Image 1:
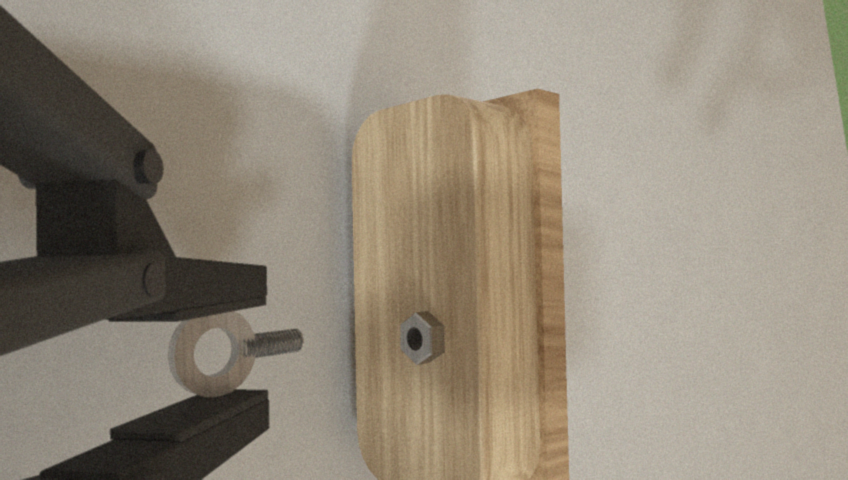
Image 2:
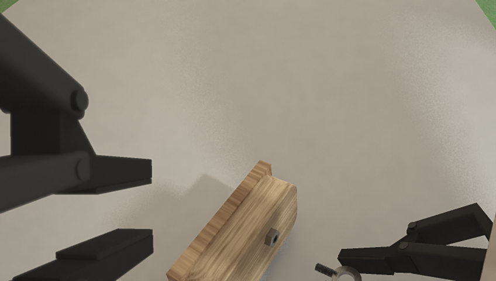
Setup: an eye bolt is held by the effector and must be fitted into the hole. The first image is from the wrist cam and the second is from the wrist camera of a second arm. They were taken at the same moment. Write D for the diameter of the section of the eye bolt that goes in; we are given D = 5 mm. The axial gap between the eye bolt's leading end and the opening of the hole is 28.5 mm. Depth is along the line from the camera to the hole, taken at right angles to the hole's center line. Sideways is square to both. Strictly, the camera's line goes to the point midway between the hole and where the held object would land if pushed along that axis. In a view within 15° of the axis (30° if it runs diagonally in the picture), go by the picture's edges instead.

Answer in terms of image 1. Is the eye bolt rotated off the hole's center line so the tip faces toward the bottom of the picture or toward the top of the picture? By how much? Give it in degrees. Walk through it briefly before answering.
Tip at (297, 339)
20 mm back along its center line: (206, 352)
If it were straight, that would be at (206, 351)
The difference has a component of 1.3 px toward the bottom of the picture
At about 5.42 px/mm, that's 1.3 / 5.42 = 0.2 mm
Its back end leans asin(0.2 / 20) = 1° that way, so its tip points toward the top of the picture
So: Up, 1°
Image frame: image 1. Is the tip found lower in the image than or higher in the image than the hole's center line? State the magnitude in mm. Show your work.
Tip at (297, 339), hole at (414, 338)
Gap along the axis ≈ 28.5 mm
Pushed straight in, it lands at (400, 327)
Its miss has a component of 13.3 px toward the top of the picture
Scale that way ≈ 4.33 px/mm
Offset = 13.3 / 4.33 = 3.1 mm
So: Higher, 3.1 mm
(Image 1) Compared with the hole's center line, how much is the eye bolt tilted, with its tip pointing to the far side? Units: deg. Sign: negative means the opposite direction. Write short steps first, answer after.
If it were straight, the eye bolt would be seen about 57° from end-on
It's seen about 57° from end-on
Its back end leans 57 - 57 = 0°
So: 0
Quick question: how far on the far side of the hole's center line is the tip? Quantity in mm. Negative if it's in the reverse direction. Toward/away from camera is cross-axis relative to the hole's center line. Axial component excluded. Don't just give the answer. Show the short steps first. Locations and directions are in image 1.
Image 1: tip at (297, 339), hole at (414, 338)
Image 2: tip at (316, 266), hole at (275, 239)
Let g be the gap along the axis, d the offset away from image 1's camera, and s the offset downward in image 1
s ≈ -3.1 mm
In image 1 it looks 23.9 mm out along the axis: 0.74 g + 0.67 d + 0.01 s = 23.9
In image 2 it looks 27.9 mm out along the axis: 0.95 g + 0.29 d + 0.12 s = 27.9
Solving: g = 28.4 mm, d = 4.3 mm
So: 4.3
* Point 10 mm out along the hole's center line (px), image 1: (381, 343)
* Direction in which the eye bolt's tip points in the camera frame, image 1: [0.71, -0.01, 0.70]
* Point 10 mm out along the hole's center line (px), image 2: (289, 245)
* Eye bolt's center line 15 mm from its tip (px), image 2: (340, 277)
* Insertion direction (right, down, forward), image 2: [-0.85, -0.29, 0.45]
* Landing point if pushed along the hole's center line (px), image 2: (273, 246)
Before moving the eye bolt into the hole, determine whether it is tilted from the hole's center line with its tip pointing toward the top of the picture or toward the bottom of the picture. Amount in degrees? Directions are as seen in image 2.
Down, 1°
